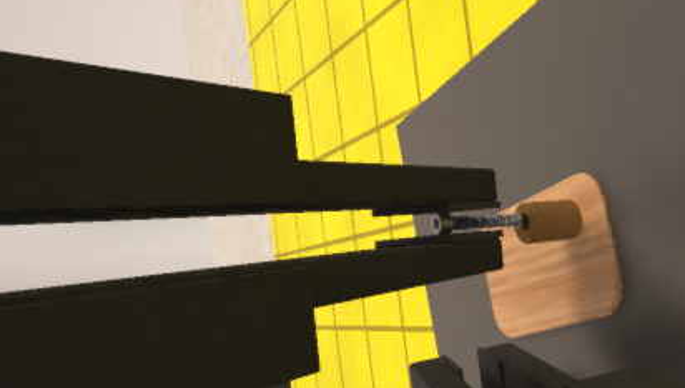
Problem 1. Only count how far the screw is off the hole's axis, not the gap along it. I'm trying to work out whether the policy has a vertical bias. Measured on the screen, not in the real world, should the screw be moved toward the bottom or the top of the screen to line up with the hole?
Bottom
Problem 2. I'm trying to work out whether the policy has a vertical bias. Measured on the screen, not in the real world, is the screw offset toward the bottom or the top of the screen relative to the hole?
Top
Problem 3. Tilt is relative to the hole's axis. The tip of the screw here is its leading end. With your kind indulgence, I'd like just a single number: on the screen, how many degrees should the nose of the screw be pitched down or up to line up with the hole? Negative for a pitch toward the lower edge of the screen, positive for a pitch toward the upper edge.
+1.8°
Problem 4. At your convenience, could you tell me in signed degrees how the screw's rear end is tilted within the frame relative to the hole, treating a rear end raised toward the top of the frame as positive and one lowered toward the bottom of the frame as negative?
+1.8°
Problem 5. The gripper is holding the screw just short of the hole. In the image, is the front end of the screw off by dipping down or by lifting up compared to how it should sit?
down
